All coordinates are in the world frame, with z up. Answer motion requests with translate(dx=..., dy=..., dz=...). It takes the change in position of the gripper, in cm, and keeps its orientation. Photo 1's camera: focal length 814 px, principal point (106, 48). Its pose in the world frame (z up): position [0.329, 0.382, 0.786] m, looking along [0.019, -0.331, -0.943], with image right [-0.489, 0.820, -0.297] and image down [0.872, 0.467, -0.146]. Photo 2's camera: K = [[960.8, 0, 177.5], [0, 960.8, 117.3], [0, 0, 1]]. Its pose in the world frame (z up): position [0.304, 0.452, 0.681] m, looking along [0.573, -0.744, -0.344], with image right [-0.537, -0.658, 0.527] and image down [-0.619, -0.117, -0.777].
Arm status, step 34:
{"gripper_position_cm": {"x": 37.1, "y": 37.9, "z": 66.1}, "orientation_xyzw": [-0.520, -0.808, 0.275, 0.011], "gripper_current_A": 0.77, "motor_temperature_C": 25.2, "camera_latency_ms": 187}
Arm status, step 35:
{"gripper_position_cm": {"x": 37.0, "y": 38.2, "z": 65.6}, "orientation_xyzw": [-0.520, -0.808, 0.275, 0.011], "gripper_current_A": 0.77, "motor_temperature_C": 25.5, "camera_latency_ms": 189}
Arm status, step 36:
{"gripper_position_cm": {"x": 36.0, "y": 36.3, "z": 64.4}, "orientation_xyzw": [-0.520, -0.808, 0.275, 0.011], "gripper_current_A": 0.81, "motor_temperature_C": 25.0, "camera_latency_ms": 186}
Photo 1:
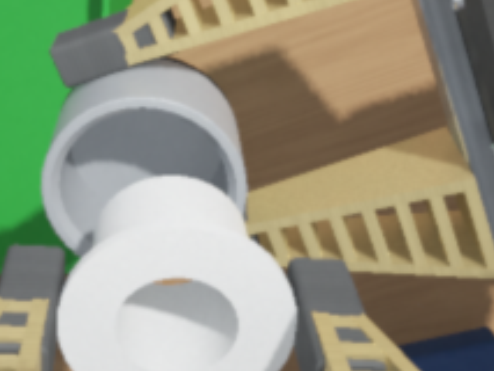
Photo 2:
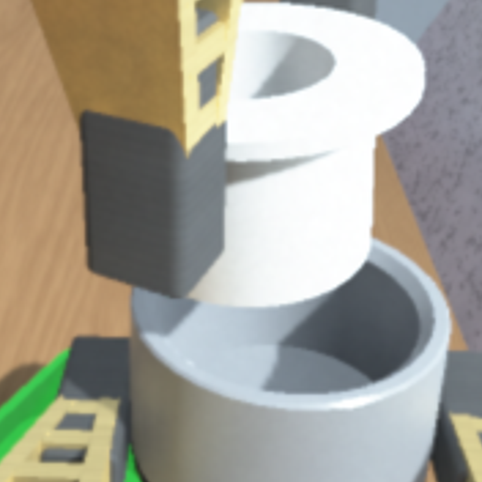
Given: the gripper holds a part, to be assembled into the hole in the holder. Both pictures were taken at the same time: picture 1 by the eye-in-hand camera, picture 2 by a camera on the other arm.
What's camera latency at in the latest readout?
186 ms
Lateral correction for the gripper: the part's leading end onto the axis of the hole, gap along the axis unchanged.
translate(dx=0.0, dy=-0.6, dz=0.3)
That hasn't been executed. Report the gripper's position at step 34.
{"x": 37.1, "y": 37.9, "z": 66.1}
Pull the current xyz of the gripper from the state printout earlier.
{"x": 36.0, "y": 36.3, "z": 64.4}
